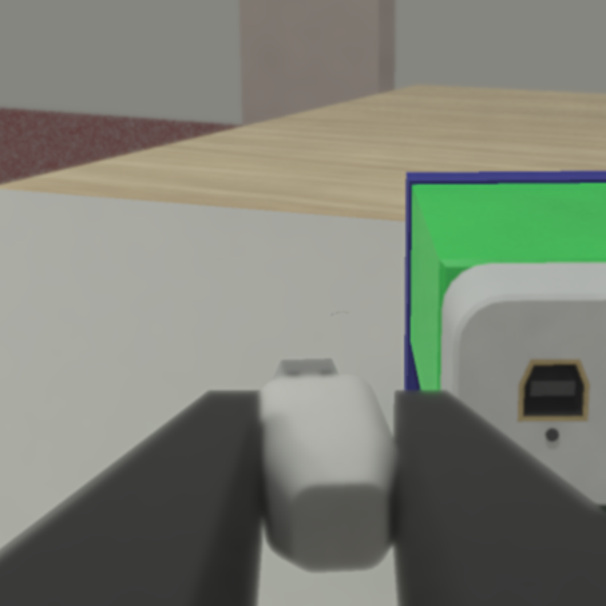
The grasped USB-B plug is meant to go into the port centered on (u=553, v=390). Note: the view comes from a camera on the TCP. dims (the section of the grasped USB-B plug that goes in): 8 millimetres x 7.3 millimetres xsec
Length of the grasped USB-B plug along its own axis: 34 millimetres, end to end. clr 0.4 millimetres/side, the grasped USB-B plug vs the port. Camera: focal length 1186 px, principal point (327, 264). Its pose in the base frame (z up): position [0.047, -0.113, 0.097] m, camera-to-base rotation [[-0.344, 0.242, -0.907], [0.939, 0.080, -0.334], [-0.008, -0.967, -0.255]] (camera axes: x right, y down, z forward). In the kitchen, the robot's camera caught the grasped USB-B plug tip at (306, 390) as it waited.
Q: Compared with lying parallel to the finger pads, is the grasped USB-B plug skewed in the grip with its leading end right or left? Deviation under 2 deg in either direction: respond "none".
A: left
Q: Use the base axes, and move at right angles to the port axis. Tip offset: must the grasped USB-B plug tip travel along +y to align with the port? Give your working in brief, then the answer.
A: Move right ≈ 29.9 mm, along [-0.33, 0.91, 0.26]
Move to the far side ≈ 23.5 mm, along [-0.09, 0.25, -0.97]
y: 29.9 × 0.91 + 23.5 × 0.25 = 33.1 mm
So: yes
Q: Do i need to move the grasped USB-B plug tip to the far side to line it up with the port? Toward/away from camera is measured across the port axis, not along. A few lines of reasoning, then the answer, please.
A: Leading end at (306, 390), port at (553, 390)
Gap along the axis ≈ 38.0 mm
Pushed straight in, it lands at (310, 294)
Its miss has a component of 155.3 px to the near side
Scale that way ≈ 6.62 px/mm
Offset = 155.3 / 6.62 = 23.5 mm
So: yes
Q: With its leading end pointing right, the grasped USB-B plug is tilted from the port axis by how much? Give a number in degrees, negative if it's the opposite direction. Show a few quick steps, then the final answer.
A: Leading end at (306, 390)
30 mm back along its center line: (334, 506)
If it were straight, that would be at (300, 514)
The difference has a component of 35.3 px right
At about 11.54 px/mm, that's 35.3 / 11.54 = 3.1 mm
Its tail end leans asin(3.1 / 30) = 6° that way, so its leading end points left
So: -6
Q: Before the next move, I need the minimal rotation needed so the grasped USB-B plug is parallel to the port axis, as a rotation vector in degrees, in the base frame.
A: [0, 1, -6]
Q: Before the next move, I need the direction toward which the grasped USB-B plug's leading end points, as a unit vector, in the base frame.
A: [-0.90, -0.44, -0.02]
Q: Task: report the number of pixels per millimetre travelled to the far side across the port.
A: 6.4
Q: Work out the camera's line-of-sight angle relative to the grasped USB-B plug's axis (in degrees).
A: 20 deg
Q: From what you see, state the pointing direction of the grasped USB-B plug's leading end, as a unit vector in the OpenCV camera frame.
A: [-0.10, -0.23, 0.97]
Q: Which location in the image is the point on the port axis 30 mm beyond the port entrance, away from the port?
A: (599, 479)
